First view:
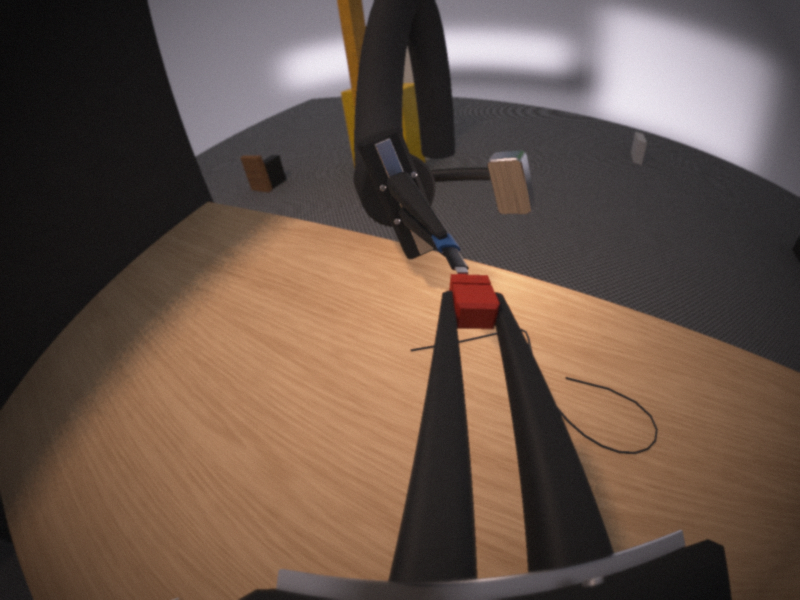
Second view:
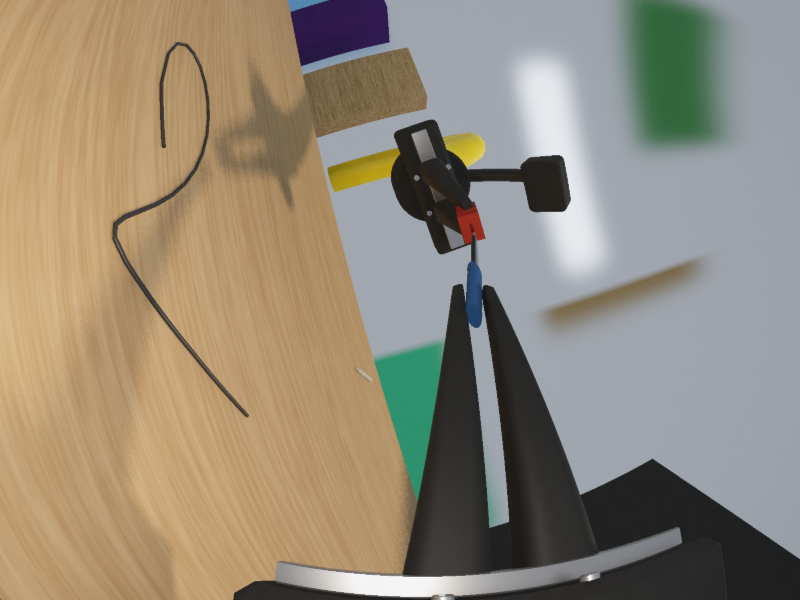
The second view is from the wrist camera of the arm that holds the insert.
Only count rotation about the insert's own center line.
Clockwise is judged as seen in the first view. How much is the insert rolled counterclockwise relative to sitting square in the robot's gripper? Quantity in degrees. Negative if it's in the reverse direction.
-22.1
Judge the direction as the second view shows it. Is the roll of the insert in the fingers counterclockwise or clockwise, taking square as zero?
Counterclockwise
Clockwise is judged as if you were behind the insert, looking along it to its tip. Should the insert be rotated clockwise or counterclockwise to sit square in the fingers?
Clockwise
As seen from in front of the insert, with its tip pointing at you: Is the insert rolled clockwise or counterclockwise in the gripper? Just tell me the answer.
Clockwise
